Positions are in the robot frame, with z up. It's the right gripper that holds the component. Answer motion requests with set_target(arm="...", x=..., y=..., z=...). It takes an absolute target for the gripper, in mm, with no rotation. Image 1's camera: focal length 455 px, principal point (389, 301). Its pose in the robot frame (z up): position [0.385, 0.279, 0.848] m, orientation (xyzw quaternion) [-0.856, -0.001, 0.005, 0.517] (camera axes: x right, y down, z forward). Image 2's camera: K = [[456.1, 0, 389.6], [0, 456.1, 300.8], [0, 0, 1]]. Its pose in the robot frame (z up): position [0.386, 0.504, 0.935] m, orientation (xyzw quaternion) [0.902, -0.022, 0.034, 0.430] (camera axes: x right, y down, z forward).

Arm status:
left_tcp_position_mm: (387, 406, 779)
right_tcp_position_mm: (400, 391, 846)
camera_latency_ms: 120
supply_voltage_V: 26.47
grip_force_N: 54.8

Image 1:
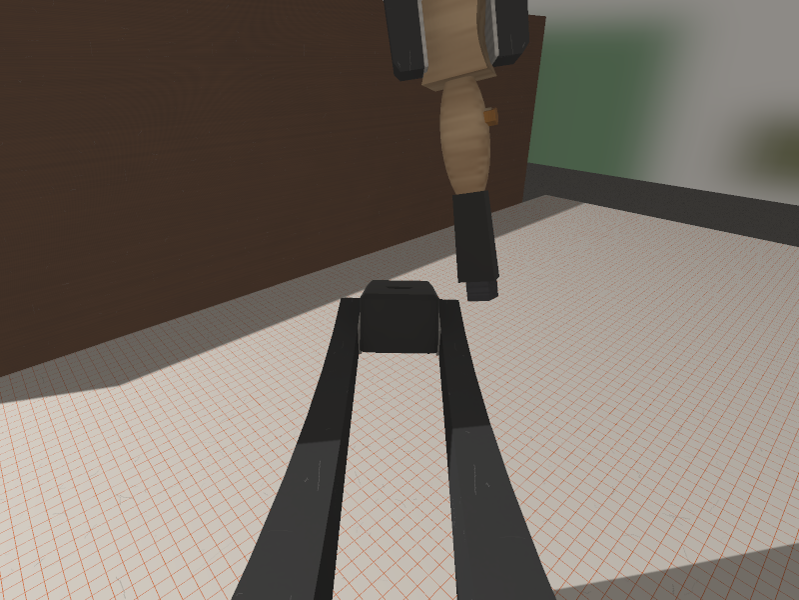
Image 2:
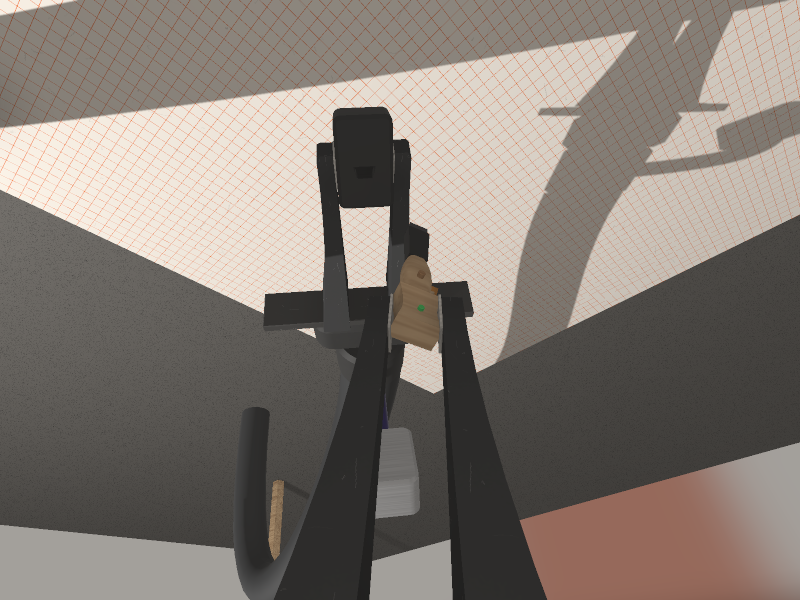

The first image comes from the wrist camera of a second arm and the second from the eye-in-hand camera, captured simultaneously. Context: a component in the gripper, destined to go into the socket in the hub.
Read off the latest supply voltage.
26.47 V
